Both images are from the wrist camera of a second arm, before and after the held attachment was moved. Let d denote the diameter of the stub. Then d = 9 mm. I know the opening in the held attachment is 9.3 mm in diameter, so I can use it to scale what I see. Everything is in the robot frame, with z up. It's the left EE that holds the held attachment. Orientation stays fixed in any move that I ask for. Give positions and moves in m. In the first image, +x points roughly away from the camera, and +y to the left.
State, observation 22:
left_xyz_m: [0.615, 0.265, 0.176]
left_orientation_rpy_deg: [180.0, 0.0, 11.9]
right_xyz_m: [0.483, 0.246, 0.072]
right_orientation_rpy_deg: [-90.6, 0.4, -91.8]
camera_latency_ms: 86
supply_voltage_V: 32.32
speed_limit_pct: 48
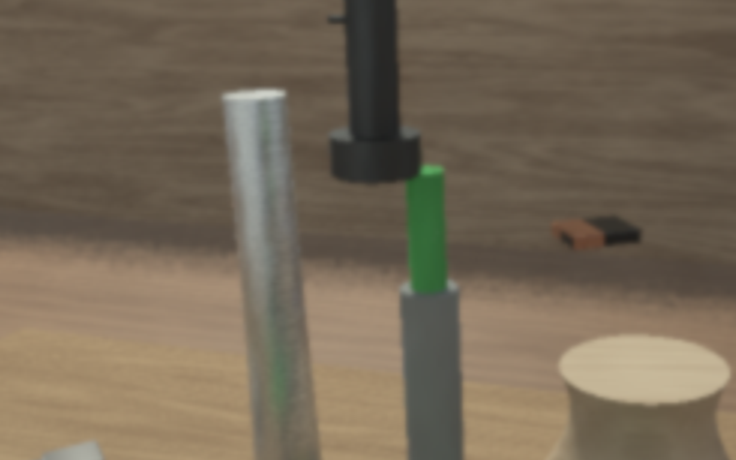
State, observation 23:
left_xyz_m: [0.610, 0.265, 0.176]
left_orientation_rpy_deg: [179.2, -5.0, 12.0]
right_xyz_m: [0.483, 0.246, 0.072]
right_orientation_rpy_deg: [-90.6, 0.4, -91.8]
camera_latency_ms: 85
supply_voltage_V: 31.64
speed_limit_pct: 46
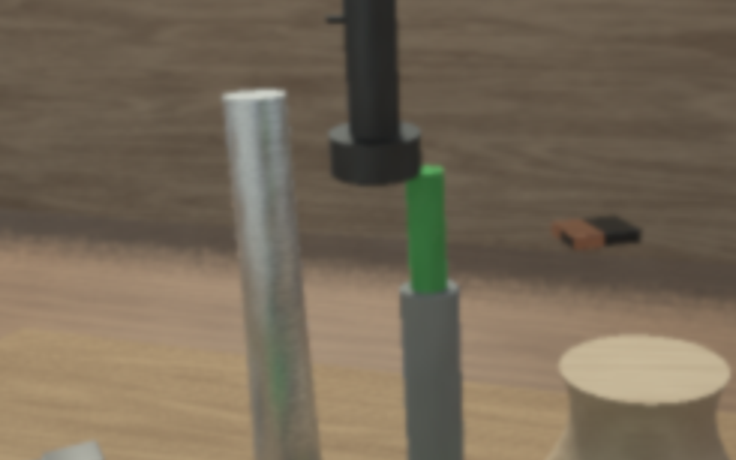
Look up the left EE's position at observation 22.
[0.615, 0.265, 0.176]
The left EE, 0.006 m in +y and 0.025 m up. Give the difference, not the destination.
[0.000, 0.006, 0.025]
